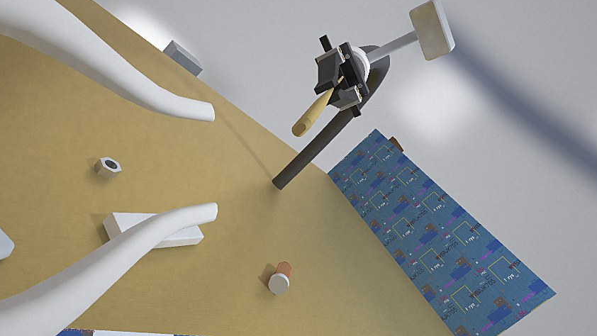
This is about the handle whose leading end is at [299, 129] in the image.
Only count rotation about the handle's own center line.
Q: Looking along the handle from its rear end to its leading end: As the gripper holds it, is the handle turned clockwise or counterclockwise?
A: clockwise
